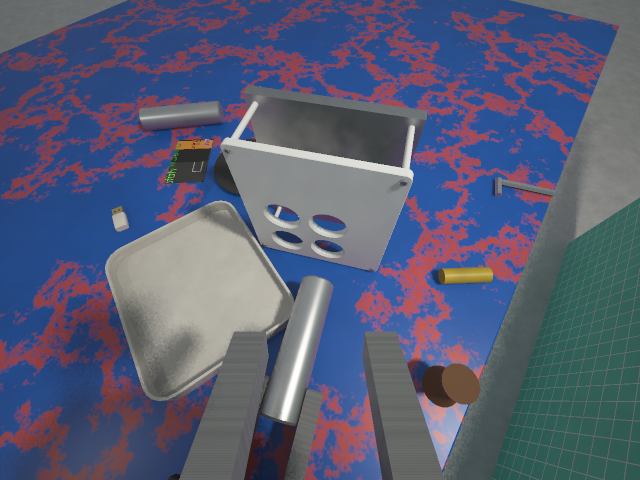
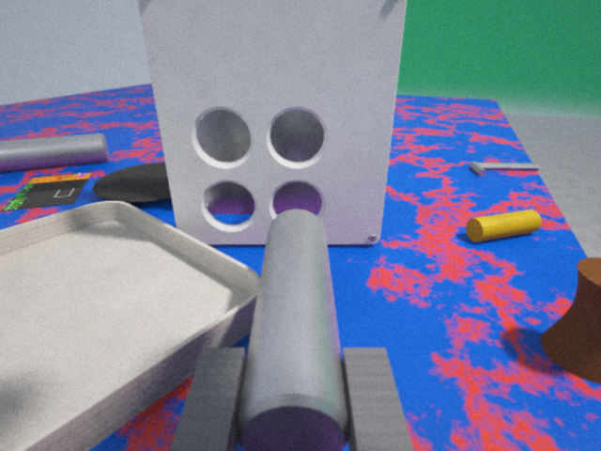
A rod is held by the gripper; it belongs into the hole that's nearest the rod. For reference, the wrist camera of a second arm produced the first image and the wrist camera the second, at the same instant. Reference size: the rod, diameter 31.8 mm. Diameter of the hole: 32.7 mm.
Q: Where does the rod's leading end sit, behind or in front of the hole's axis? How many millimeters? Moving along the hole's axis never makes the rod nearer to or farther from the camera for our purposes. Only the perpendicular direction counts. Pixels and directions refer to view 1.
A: in front, 0.2 mm
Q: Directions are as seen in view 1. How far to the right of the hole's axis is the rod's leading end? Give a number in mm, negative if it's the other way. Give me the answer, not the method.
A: -0.3
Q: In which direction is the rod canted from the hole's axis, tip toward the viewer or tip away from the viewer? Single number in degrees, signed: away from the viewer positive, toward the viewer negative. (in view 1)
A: 0.0
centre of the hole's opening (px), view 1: (327, 249)
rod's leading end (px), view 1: (318, 281)
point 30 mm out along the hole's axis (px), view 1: (320, 275)
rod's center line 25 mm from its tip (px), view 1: (311, 305)
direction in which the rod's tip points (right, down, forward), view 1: [0.26, -0.84, 0.48]
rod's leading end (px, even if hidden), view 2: (296, 233)
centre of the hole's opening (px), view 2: (297, 206)
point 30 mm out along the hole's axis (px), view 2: (297, 228)
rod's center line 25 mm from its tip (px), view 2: (296, 257)
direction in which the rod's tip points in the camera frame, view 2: [0.00, -0.45, 0.89]
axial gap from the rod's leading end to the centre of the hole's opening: 37.2 mm
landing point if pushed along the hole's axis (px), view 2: (297, 206)
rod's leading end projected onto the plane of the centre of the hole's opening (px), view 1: (327, 249)
